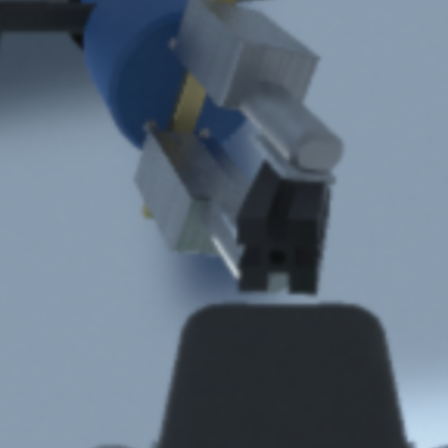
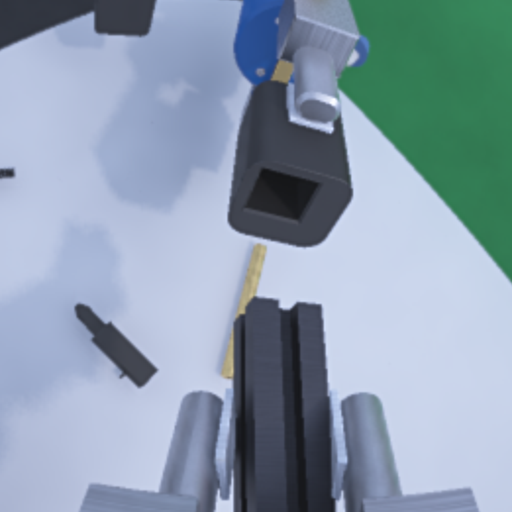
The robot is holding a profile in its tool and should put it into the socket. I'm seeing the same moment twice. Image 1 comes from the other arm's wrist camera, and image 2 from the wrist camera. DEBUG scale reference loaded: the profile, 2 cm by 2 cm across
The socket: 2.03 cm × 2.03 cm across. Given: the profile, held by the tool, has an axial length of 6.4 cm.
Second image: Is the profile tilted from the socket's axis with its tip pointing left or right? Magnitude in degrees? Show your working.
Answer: Tip at (276, 314)
50 mm back along its center line: (281, 489)
If it were straight, that would be at (272, 487)
The difference has a component of 9.5 px right
At about 4.08 px/mm, that's 9.5 / 4.08 = 2.3 mm
Its back end leans asin(2.3 / 50) = 3° that way, so its tip points left
Final answer: Left, 3°
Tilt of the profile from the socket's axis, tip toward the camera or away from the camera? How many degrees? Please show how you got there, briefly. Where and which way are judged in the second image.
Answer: If it were straight, the profile would be seen about 60° from end-on
It's seen about 67° from end-on
Its back end leans 67 - 60 = 7° away from the camera, so its tip points toward the camera
Final answer: Toward, 7°
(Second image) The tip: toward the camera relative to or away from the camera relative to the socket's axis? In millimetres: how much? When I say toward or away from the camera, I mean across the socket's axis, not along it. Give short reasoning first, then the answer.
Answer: The second image: tip at (276, 314), socket at (281, 197)
The first image: tip at (277, 257), socket at (259, 368)
Let g be the gap along the axis, d the offset away from the second image's camera, and s the offset to the right in the second image
s ≈ -1.0 mm
In the second image it looks 33.6 mm out along the axis: 0.71 g + 0.7 d = 33.6
In the first image it looks 3.0 mm across the axis (right is positive): 0.96 d - 0.27 s = 3.0
Solving: g = 44.5 mm, d = 2.8 mm
Final answer: Away, 2.8 mm
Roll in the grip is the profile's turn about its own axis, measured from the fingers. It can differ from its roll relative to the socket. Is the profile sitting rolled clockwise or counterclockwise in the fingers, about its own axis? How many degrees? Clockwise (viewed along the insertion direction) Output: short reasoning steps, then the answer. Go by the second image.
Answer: Across its tip, its midline runs from (242, 310) to (307, 317)
Square in the fingers, that would run from (241, 314) to (310, 312)
So it's rolled about 20° clockwise
Final answer: Clockwise, 20°
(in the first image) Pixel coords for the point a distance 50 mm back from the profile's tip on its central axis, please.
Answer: (296, 192)
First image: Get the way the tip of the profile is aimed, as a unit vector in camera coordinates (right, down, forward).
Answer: [-0.11, 0.26, -0.96]
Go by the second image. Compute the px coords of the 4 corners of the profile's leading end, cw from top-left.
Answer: (253, 296), (321, 304), (295, 329), (233, 322)
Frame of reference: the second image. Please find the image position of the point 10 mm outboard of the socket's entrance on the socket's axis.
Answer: (280, 219)
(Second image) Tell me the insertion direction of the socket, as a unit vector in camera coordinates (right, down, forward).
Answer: [0.02, -0.72, 0.70]
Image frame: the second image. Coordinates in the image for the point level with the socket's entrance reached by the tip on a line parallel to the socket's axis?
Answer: (278, 203)
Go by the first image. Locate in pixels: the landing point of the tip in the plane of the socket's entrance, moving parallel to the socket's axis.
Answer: (275, 368)
